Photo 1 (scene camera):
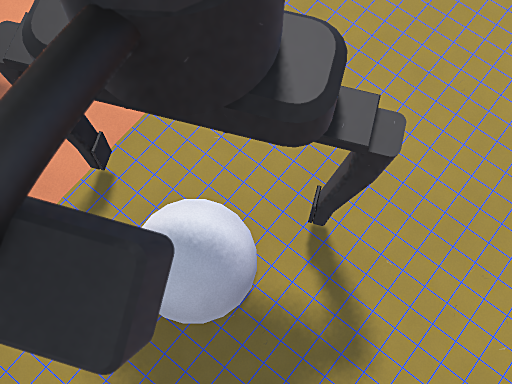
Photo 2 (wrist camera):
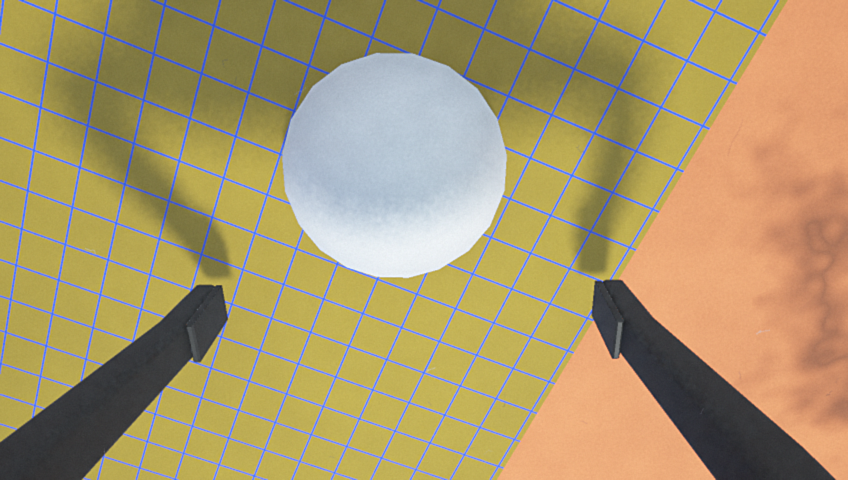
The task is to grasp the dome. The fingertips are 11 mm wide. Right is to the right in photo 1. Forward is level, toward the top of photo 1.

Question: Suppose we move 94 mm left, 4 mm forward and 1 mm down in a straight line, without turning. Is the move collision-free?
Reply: No.
